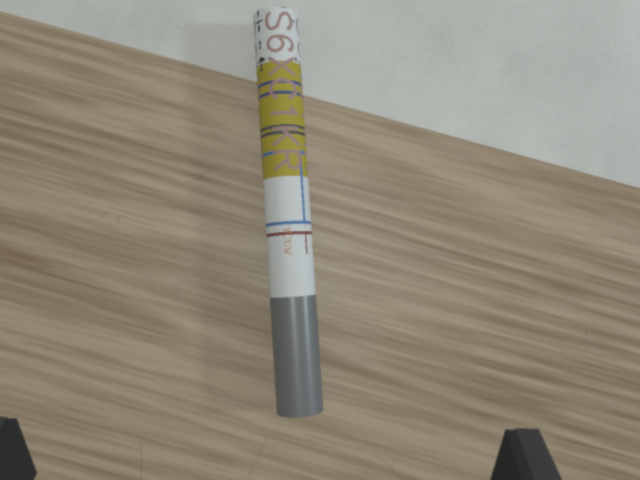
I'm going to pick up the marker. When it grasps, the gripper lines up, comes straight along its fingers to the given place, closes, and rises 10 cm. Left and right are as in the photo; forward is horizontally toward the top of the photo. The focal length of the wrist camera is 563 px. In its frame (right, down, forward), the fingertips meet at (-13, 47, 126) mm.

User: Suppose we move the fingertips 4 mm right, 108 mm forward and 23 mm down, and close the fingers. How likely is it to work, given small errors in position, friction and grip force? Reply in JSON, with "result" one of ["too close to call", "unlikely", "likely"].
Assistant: {"result": "unlikely"}
